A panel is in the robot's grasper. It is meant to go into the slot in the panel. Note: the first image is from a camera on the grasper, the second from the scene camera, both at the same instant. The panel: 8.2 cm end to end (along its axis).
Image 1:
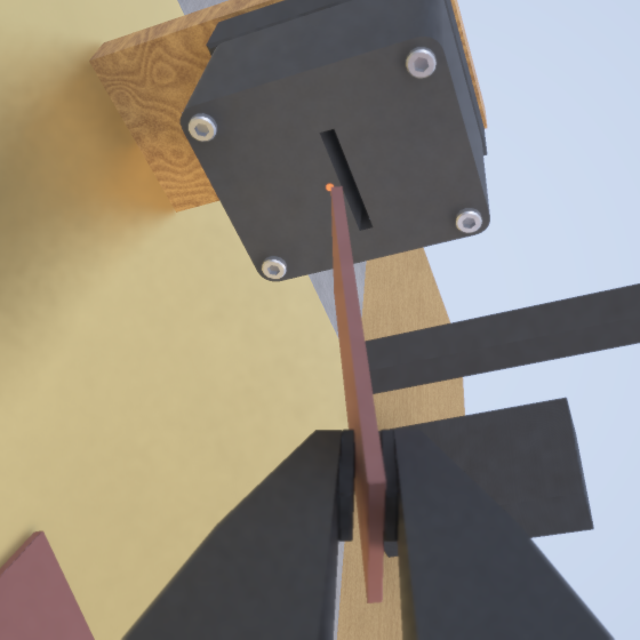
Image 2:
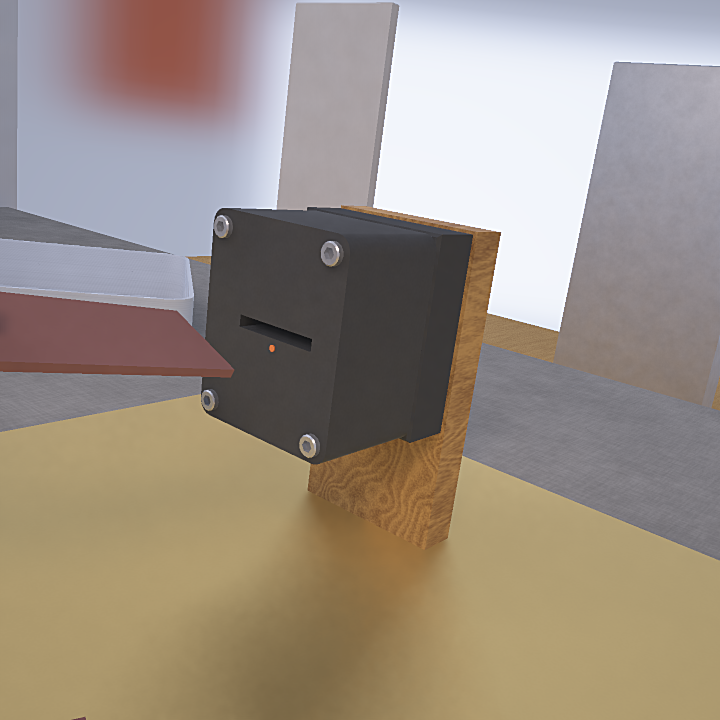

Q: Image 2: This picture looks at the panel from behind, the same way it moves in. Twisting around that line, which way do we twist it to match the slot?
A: Counterclockwise.
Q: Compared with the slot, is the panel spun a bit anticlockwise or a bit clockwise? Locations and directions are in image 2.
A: clockwise
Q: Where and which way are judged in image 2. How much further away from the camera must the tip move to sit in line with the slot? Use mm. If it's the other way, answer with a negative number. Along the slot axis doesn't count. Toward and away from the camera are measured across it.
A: 0
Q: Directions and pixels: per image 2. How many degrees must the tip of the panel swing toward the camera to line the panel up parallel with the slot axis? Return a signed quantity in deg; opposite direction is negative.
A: 3
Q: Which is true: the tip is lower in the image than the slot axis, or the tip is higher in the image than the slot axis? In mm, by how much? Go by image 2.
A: 0 mm
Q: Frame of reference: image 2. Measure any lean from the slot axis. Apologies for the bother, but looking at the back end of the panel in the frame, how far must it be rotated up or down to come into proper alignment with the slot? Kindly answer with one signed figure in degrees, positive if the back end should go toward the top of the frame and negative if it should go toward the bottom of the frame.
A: -9°
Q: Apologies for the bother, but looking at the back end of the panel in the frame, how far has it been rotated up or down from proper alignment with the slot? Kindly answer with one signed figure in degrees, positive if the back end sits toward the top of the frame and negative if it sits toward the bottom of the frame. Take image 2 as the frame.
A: +9°
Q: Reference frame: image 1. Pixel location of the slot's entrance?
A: x=347, y=182
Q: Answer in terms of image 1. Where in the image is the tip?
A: x=337, y=241
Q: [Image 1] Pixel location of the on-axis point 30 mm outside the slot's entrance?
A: x=337, y=252
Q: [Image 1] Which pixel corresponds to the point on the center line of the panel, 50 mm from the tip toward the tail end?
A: x=356, y=393
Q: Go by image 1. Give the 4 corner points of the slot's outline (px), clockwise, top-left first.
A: x=319, y=132, x=334, y=128, x=373, y=227, x=359, y=230
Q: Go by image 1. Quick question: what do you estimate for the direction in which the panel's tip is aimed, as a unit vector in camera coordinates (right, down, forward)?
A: [-0.10, -0.60, 0.79]
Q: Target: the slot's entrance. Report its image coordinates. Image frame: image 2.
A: x=274, y=332
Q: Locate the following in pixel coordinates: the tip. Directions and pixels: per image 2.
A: x=203, y=342
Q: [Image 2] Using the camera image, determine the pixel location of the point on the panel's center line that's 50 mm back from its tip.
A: x=21, y=330
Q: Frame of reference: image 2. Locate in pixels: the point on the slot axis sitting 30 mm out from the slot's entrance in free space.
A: x=190, y=343
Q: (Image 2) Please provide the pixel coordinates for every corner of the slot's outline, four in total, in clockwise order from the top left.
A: x=240, y=314, x=312, y=338, x=310, y=352, x=239, y=326
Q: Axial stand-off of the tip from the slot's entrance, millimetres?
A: 26 mm
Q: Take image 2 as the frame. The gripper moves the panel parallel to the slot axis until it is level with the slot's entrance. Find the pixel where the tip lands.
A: x=274, y=333
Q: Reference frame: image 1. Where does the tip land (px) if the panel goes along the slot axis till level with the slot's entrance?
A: x=346, y=182
